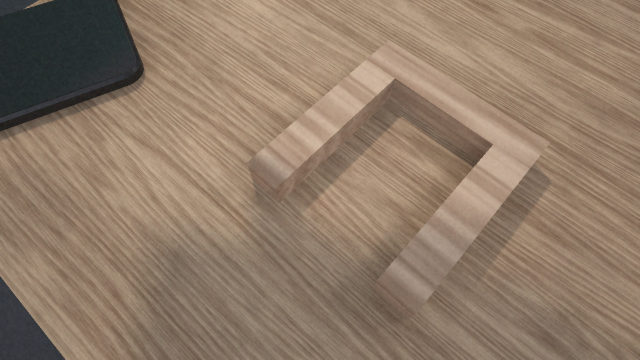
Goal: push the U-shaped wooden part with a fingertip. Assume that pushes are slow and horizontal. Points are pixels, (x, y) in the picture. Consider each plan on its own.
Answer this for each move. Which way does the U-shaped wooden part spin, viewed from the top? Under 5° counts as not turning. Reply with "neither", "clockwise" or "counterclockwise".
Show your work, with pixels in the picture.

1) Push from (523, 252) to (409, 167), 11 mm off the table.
Center of mass: (408, 149)
Looking along the push, its line passes 9 mm left of the center of mass.
Pushing on the left turns it clockwise.
Answer: clockwise

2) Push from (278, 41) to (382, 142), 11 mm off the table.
Center of mass: (408, 149)
Looking along the push, its line passes 9 mm right of the center of mass.
Pushing on the right turns it counterclockwise.
Answer: counterclockwise

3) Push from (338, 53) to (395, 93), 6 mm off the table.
Center of mass: (408, 149)
Looking along the push, its line passes 23 mm left of the center of mass.
Pushing on the left turns it clockwise.
Answer: clockwise

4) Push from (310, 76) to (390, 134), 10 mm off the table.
Center of mass: (408, 149)
Looking along the push, its line passes 1 mm right of the center of mass.
That leaves almost no lever to turn it.
Answer: neither

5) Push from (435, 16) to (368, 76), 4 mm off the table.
Center of mass: (408, 149)
Looking along the push, its line passes 44 mm right of the center of mass.
Pushing on the right turns it counterclockwise.
Answer: counterclockwise
